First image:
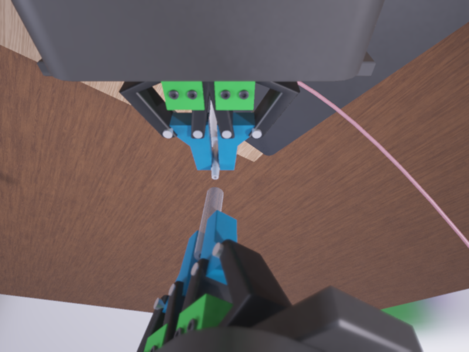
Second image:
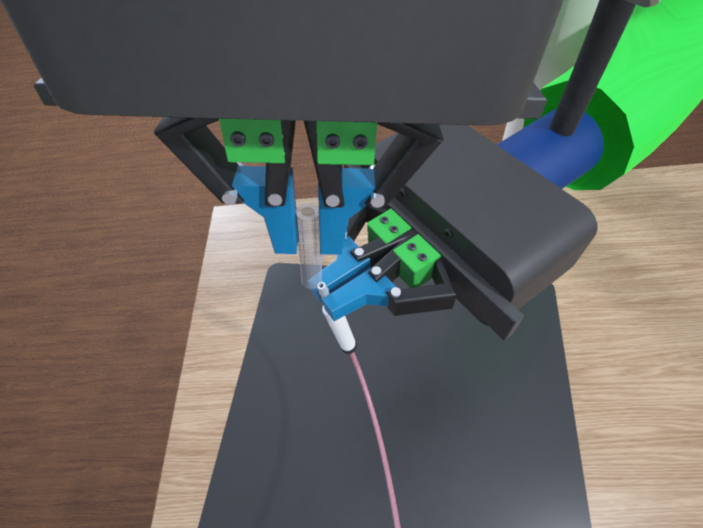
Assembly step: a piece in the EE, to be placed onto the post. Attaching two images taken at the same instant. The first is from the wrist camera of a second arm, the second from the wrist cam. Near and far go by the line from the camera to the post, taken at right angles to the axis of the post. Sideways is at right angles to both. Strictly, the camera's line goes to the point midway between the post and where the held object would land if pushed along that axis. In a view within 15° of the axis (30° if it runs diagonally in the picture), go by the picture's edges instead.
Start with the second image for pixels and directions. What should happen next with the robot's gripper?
Swing the piece's rear end 14° to the left and 7° nearer to the camera, pivoting on its leading end. Shift the piece 0.0032 m to the right and 0.0008 m further from the camera. Then guide it straight on.
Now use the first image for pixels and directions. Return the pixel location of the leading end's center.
(215, 192)
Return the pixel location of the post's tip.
(215, 177)
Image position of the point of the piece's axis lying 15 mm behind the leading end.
(212, 212)
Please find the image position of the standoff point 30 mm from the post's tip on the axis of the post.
(213, 226)
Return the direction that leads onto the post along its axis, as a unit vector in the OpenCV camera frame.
[-0.01, -0.80, 0.59]
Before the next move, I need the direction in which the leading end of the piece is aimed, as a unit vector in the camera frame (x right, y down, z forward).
[0.06, -0.62, 0.78]
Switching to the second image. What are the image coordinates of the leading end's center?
(311, 281)
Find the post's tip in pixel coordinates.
(321, 285)
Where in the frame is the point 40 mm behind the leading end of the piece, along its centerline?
(307, 213)
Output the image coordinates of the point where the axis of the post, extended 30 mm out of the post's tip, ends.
(306, 252)
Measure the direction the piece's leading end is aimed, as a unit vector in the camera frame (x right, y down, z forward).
[-0.04, 0.67, 0.74]
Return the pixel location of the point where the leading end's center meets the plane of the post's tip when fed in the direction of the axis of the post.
(315, 289)
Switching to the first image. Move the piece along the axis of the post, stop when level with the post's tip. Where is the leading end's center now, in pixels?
(215, 180)
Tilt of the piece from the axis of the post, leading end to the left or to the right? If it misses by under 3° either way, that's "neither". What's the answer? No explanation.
Right
